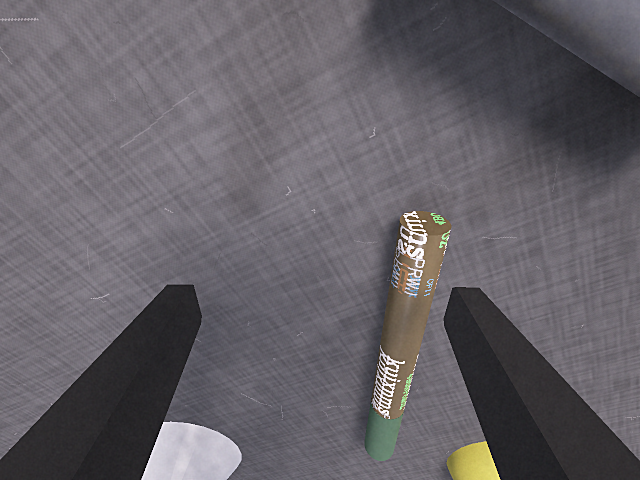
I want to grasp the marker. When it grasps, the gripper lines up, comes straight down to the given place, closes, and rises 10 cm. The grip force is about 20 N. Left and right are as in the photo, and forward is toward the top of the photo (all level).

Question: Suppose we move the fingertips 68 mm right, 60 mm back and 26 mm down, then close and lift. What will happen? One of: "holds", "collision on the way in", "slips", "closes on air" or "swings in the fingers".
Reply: collision on the way in

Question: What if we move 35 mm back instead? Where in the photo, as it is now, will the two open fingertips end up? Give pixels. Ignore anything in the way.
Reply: (218, 377) and (426, 379)

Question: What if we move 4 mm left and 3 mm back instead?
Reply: (186, 309) and (431, 312)

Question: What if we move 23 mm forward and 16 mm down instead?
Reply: (200, 201) and (446, 203)
